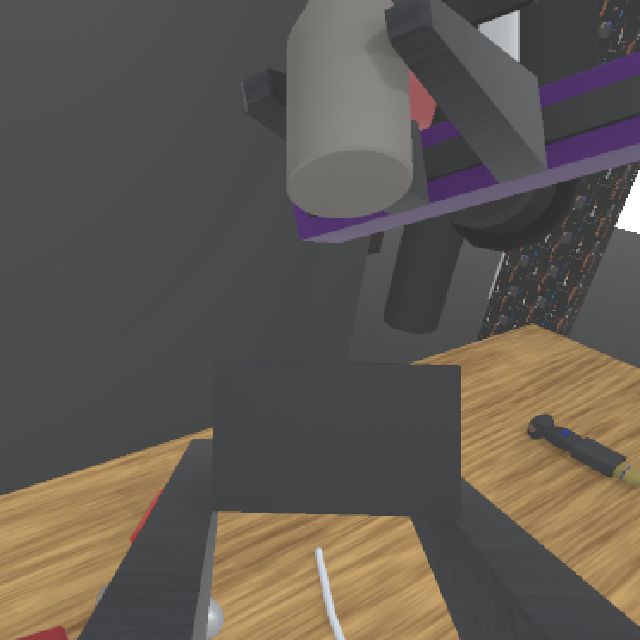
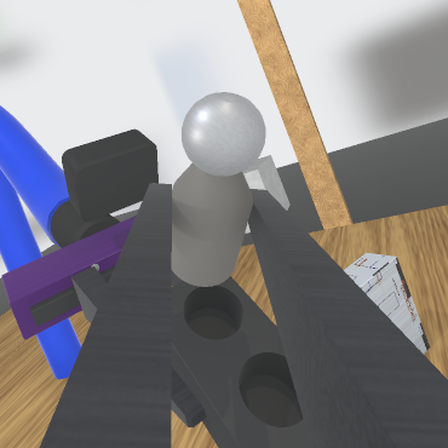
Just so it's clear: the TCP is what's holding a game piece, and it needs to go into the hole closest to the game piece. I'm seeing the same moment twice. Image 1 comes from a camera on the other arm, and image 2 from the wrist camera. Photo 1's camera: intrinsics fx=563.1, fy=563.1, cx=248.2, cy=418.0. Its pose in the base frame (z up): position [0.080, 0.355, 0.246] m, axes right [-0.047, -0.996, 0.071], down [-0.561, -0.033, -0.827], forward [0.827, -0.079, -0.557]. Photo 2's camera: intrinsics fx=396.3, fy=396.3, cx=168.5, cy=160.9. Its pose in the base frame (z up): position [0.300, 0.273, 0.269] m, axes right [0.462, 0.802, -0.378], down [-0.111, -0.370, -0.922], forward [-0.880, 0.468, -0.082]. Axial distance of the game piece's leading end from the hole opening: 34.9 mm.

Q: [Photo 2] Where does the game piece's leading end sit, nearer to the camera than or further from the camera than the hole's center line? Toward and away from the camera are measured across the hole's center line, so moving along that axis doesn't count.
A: Nearer
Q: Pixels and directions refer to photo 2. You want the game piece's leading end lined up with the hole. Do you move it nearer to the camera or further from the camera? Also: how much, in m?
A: Further, 0.0030 m
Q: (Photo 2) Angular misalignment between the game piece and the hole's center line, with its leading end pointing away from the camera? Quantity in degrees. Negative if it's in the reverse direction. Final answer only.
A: 4
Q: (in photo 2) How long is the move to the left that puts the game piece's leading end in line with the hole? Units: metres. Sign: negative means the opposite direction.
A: -0.0056
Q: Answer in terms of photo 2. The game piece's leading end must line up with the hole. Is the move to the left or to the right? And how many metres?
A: Right, 0.0056 m
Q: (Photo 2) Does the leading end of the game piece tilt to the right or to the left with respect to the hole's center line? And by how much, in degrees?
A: Left, 4 degrees
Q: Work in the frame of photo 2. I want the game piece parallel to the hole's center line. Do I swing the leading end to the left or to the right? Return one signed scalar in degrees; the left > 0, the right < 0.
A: -4
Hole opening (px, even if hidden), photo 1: (309, 378)
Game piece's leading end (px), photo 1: (348, 188)
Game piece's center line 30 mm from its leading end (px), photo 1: (346, 43)
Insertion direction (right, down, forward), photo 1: [-0.03, 1.00, -0.07]
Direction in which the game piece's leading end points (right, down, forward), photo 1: [-0.01, 0.99, -0.17]
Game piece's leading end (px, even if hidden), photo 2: (201, 256)
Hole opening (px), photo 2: (213, 310)
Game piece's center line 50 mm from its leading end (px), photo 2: (222, 136)
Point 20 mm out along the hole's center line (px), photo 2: (216, 278)
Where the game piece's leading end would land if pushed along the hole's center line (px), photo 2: (197, 315)
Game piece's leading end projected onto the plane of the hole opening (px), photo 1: (345, 378)
